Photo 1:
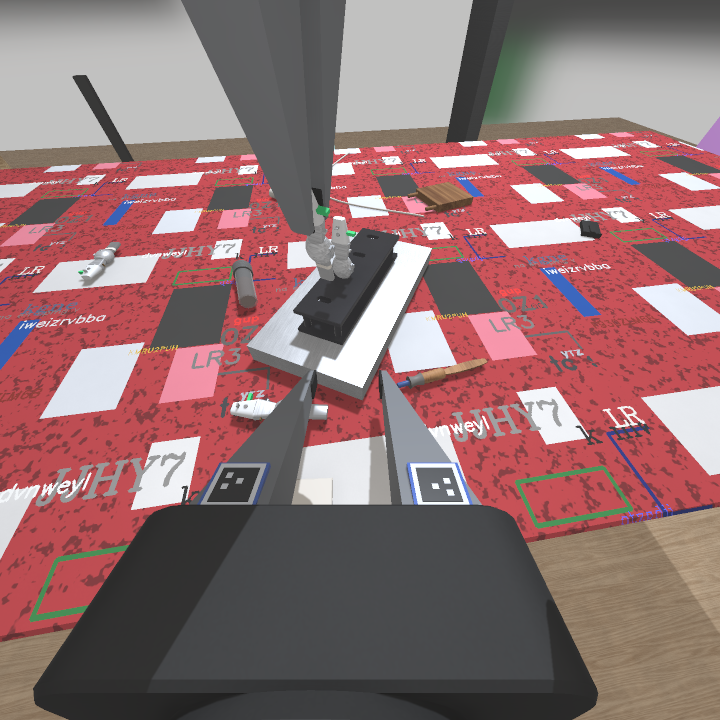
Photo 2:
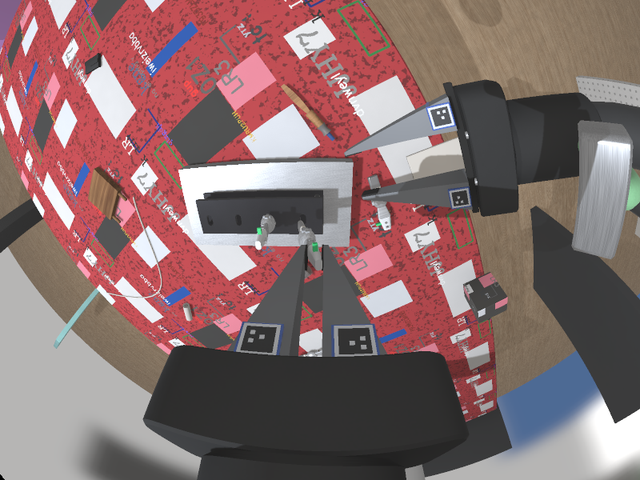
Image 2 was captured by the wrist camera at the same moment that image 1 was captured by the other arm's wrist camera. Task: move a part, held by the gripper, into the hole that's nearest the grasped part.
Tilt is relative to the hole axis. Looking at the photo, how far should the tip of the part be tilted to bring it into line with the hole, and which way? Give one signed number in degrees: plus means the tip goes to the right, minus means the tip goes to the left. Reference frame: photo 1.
-6°

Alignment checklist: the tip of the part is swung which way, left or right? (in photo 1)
right

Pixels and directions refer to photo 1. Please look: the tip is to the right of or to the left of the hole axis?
Right

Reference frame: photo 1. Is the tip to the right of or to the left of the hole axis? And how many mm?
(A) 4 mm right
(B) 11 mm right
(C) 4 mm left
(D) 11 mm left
A

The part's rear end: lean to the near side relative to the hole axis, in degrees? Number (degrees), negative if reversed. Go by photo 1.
+16
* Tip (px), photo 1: (327, 277)
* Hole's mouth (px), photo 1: (324, 299)
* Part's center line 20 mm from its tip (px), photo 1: (321, 254)
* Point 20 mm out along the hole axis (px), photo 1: (320, 274)
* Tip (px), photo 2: (300, 225)
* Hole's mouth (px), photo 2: (302, 220)
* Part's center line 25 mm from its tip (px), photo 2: (306, 239)
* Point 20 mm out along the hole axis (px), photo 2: (300, 231)
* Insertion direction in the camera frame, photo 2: [0.02, -0.50, 0.86]
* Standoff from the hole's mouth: 19 mm
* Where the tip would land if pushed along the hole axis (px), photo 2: (302, 215)
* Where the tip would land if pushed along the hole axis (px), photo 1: (330, 301)
